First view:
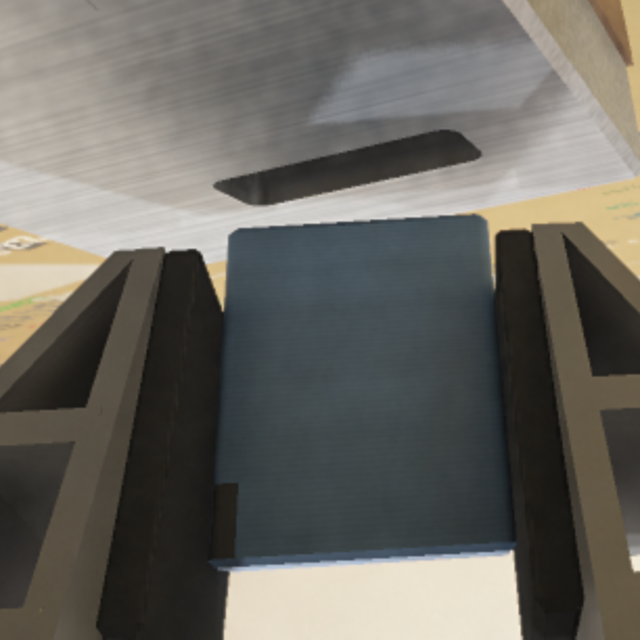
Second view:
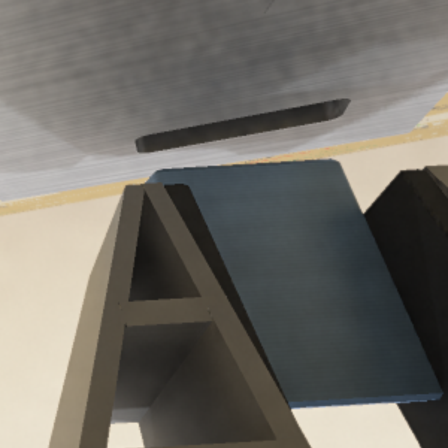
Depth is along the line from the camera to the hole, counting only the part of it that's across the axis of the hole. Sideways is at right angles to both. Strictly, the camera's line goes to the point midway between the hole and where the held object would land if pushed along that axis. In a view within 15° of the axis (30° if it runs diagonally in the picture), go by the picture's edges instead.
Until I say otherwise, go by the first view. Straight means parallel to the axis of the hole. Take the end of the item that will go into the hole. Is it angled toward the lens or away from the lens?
Away from the lens

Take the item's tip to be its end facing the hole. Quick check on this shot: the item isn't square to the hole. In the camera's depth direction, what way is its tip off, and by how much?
Away from the camera, 3°

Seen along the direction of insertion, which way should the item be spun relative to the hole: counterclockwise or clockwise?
It should be spun counterclockwise.

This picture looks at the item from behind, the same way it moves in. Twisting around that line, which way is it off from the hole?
Clockwise.

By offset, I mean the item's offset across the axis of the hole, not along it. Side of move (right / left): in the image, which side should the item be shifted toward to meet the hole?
Left

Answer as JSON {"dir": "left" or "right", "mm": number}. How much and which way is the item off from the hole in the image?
{"dir": "right", "mm": 1}

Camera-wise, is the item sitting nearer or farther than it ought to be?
farther

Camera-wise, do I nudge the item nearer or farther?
nearer

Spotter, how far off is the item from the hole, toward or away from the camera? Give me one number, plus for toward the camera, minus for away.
-4 mm
